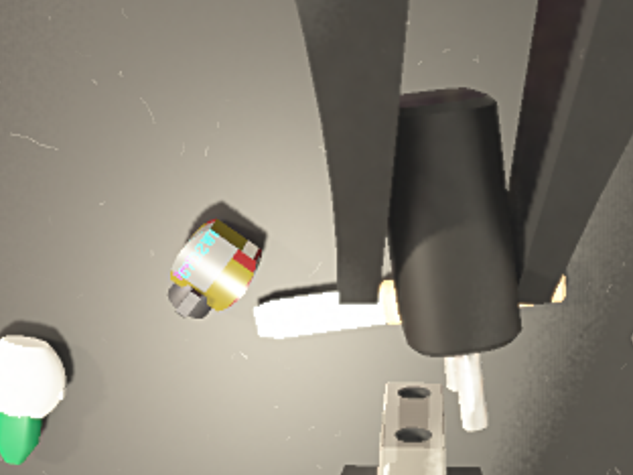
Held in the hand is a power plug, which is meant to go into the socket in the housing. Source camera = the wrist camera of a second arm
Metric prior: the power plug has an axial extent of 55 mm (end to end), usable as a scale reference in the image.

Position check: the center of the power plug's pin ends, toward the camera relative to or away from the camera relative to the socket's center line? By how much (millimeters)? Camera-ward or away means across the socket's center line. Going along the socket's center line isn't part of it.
away, 1 mm

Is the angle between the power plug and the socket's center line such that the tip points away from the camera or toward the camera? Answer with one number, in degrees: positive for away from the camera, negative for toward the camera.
0.2

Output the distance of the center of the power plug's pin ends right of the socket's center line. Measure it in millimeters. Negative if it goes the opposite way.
9

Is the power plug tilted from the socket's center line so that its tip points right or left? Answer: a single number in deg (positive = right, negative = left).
8.9

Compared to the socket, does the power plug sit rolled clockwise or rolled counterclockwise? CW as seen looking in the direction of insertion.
counterclockwise
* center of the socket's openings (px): (413, 412)
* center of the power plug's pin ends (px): (467, 407)
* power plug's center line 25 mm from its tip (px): (450, 271)
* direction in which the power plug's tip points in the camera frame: [0.11, 0.97, 0.23]
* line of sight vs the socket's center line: 67.3°
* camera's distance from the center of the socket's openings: 17.4 cm
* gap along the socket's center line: 1 mm
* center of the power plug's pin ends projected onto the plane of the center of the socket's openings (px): (467, 412)
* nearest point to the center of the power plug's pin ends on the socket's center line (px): (414, 406)
